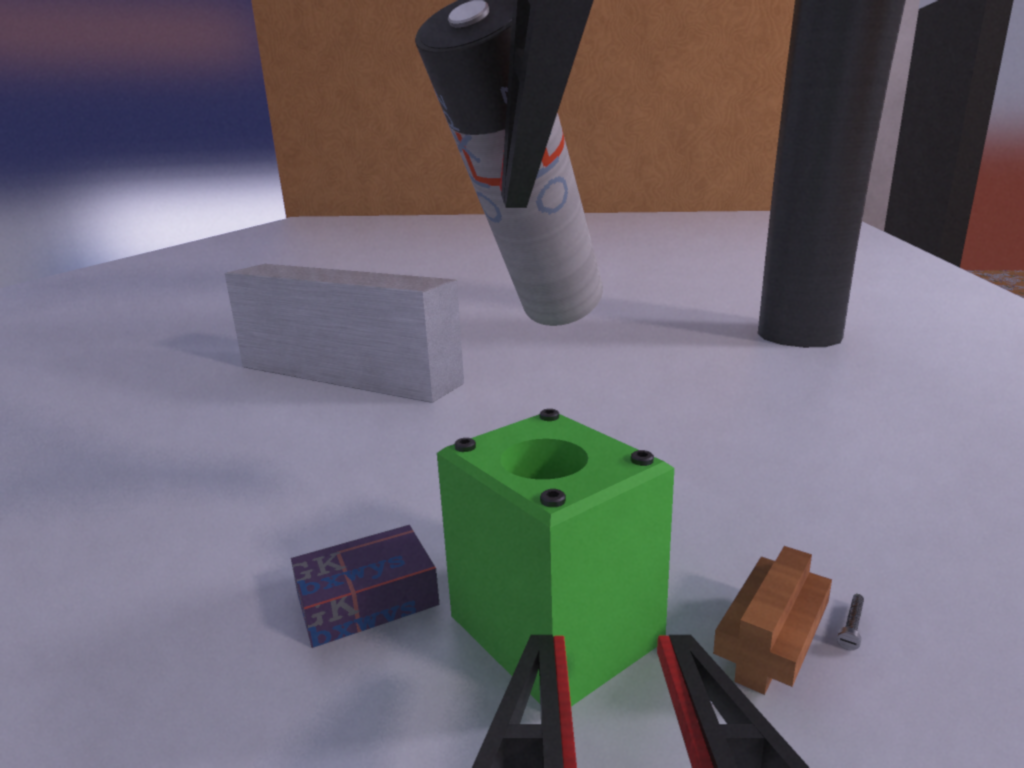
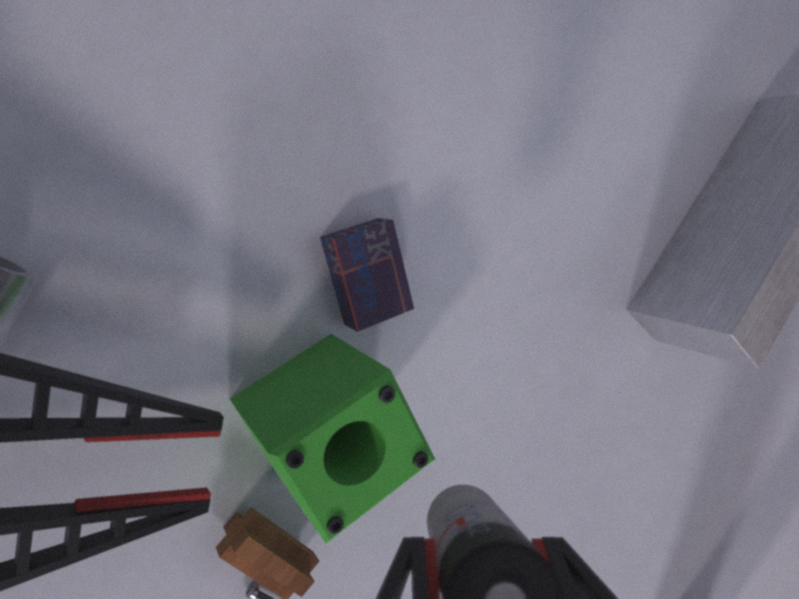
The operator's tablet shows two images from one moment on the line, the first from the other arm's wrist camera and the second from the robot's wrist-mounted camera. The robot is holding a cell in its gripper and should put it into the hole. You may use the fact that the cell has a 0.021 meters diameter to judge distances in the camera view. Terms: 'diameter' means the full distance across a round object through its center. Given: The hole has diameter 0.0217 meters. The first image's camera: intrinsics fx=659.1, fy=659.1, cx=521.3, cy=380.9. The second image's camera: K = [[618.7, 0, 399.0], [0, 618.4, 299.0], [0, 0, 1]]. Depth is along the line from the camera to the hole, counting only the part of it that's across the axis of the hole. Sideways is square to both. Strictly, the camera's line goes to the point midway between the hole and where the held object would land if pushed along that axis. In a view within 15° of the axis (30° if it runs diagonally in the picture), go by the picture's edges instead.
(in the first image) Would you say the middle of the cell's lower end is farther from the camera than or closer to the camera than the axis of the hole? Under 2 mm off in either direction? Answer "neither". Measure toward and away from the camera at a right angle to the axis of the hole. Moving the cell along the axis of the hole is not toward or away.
farther
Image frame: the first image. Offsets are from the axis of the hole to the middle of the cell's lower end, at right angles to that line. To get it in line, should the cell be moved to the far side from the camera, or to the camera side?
To the camera side, 19.4 mm.
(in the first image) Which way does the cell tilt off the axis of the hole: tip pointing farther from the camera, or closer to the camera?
farther
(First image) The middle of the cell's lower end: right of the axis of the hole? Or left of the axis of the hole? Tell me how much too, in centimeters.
right, 0.54 cm
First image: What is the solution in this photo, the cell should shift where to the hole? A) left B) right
A
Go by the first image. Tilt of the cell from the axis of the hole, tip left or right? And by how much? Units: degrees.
right, 13°
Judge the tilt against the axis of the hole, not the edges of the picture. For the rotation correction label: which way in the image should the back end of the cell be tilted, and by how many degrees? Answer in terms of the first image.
Right, 13°
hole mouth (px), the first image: (544, 457)
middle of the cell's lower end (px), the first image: (562, 295)
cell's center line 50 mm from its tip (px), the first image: (504, 120)
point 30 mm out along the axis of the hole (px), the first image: (541, 341)
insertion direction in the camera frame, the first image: [0.04, 0.93, 0.35]
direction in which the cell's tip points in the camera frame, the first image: [0.28, 0.60, 0.75]
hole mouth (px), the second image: (355, 453)
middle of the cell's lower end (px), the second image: (463, 522)
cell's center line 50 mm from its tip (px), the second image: (488, 571)
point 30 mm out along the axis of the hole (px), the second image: (398, 495)
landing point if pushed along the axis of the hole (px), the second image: (404, 470)
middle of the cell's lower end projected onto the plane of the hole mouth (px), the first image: (564, 424)
